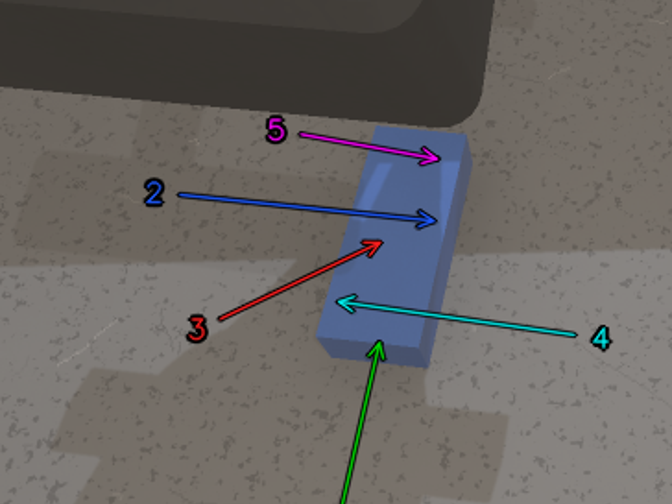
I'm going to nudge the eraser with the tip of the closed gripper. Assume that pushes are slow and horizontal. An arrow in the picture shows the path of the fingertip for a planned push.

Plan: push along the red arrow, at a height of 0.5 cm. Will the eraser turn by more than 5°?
No.
